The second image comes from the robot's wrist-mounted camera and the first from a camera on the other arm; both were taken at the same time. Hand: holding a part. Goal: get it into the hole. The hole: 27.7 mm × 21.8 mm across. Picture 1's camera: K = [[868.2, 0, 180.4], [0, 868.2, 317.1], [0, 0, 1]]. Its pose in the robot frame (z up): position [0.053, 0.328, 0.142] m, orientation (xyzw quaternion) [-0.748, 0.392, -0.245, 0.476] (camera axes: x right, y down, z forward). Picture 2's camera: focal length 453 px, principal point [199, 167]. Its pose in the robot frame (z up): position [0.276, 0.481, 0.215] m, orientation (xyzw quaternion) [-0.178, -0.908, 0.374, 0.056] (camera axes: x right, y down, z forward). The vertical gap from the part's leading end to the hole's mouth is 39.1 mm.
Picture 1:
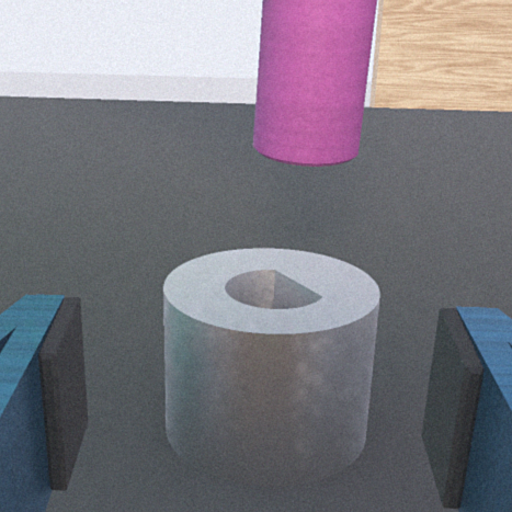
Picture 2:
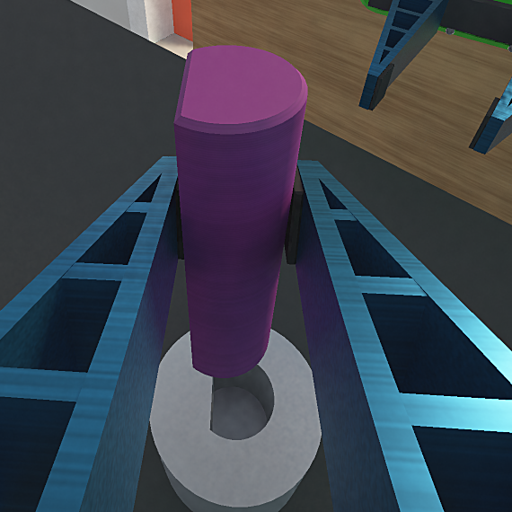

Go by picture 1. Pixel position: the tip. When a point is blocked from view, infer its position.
[305, 150]

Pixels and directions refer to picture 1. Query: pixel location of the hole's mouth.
[274, 288]

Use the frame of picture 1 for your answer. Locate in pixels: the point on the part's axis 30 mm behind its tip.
[317, 29]

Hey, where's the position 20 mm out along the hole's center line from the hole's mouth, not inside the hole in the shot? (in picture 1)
[277, 219]

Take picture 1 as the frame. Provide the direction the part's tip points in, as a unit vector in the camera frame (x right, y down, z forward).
[-0.02, 0.88, 0.48]

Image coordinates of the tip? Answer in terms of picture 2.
[222, 332]

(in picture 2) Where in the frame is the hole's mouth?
[234, 395]

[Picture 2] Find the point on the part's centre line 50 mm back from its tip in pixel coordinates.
[224, 220]

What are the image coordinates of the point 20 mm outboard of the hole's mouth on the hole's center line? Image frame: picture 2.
[236, 373]

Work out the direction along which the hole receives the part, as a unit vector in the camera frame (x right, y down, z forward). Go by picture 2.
[0.03, 0.70, 0.71]

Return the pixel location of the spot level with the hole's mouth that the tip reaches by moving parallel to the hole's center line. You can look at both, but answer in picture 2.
[221, 381]

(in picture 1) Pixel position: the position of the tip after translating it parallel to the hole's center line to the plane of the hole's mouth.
[298, 290]

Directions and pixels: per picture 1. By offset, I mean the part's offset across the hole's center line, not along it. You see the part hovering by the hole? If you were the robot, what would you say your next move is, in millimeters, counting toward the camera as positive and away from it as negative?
-0.8 mm

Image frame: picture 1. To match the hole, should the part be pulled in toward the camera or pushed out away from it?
Pushed out

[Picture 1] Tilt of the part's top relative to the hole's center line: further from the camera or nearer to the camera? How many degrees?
Nearer, 3°

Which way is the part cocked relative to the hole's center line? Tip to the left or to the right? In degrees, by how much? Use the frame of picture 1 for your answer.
Left, 2°

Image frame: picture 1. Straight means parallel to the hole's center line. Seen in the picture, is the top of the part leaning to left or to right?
right

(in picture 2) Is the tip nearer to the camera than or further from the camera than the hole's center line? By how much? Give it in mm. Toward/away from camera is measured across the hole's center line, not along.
Further, 4.4 mm

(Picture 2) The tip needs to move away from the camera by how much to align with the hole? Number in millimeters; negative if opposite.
-4.4
